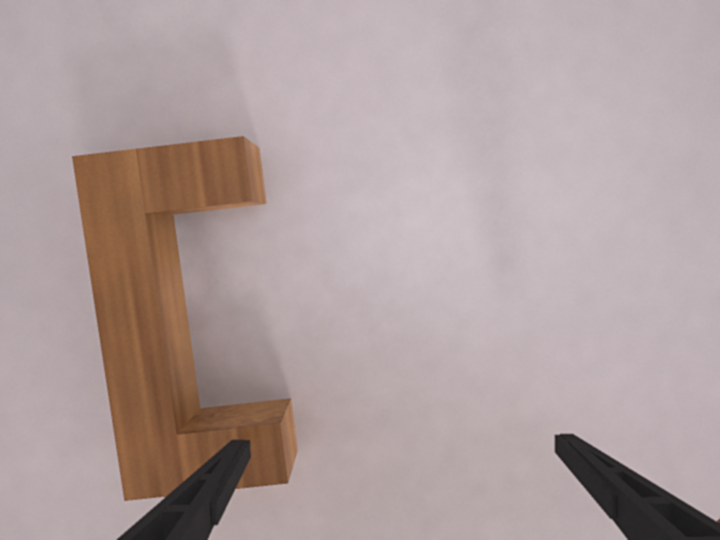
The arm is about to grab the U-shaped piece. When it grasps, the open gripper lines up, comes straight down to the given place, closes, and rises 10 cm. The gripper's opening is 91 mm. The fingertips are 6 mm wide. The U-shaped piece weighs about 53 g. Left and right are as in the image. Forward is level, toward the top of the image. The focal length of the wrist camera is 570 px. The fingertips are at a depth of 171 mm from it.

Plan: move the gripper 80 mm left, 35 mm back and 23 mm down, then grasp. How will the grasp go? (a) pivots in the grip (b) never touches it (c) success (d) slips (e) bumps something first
b
